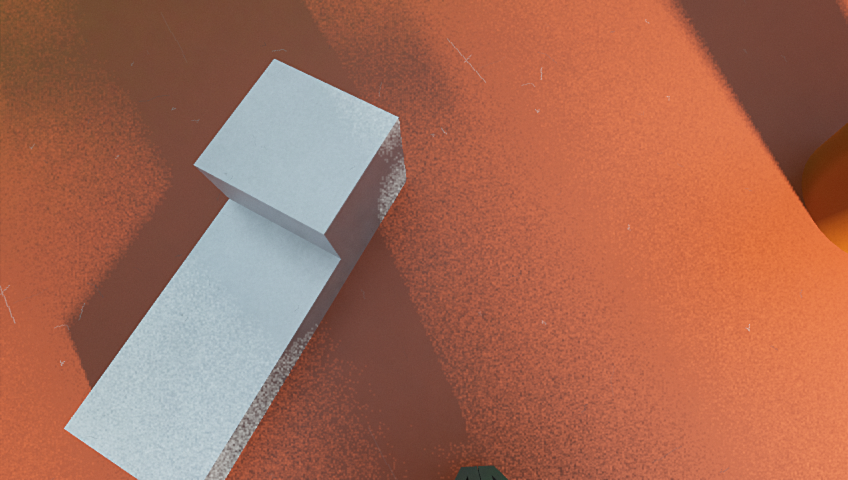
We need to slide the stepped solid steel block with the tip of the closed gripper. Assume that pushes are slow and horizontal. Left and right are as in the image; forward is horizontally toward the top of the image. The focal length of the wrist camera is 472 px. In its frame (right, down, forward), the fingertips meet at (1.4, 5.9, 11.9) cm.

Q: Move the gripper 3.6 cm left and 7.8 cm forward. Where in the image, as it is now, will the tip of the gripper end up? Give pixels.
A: (350, 192)

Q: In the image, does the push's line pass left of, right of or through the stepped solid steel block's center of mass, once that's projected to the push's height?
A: Right of it

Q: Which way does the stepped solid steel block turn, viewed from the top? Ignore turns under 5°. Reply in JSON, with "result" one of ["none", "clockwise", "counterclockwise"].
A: {"result": "counterclockwise"}
